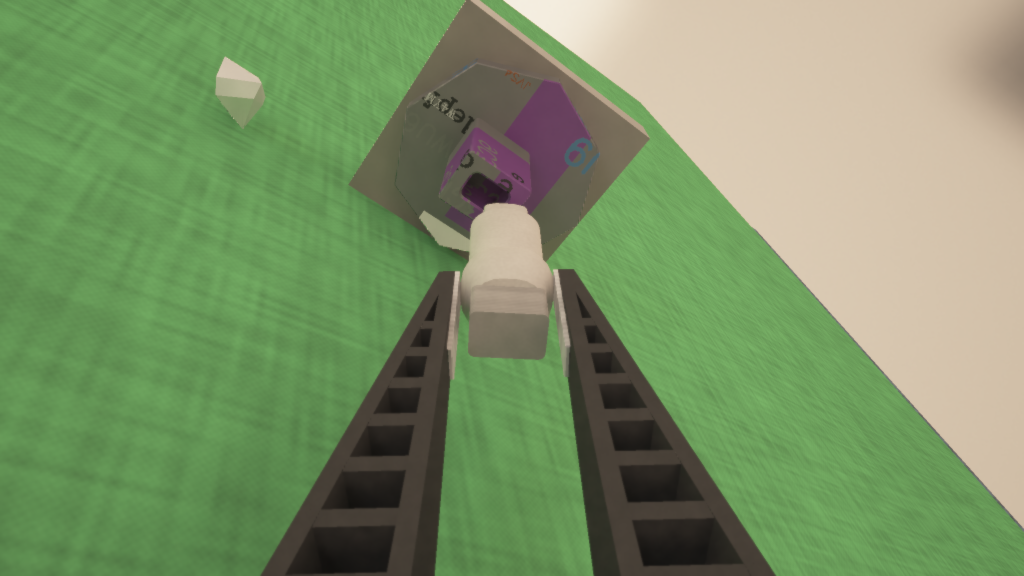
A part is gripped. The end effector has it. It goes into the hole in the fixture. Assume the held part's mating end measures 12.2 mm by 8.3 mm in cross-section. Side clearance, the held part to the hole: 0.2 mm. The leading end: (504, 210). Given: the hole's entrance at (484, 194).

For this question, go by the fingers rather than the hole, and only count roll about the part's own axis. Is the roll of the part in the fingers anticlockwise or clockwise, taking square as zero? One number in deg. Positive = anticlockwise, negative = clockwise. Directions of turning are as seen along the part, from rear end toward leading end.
-5
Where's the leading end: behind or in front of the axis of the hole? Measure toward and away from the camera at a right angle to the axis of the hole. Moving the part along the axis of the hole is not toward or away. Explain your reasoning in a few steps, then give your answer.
Leading end at (504, 210), hole at (484, 194)
Gap along the axis ≈ 2.8 mm
Pushed straight in, it lands at (504, 207)
Its miss has a component of 10.6 px away from the viewer
Scale that way ≈ 3.2 px/mm
Offset = 10.6 / 3.2 = 3.3 mm
Answer: behind
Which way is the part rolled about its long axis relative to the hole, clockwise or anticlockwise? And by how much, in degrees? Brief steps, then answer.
Across its leading end, its midline runs from (493, 210) to (516, 211)
Matched to the hole, that would run from (495, 204) to (514, 216)
So it's rolled about 32° anticlockwise
Answer: 32 deg anticlockwise
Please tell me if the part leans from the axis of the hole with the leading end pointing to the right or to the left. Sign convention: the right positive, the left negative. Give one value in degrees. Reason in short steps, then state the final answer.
Leading end at (504, 210)
50 mm back along its center line: (507, 300)
If it were straight, that would be at (501, 297)
The difference has a component of 5.7 px to the right
At about 4.45 px/mm, that's 5.7 / 4.45 = 1.3 mm
Its rear end leans asin(1.3 / 50) = 1° that way, so its leading end points to the left
Answer: -1
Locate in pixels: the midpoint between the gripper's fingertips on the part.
(506, 284)
